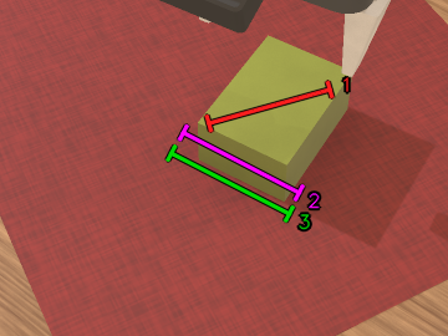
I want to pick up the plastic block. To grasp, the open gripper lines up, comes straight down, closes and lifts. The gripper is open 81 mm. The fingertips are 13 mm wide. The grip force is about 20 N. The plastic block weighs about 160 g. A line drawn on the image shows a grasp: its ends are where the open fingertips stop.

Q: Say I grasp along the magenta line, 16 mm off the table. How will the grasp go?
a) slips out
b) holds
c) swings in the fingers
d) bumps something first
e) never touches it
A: b
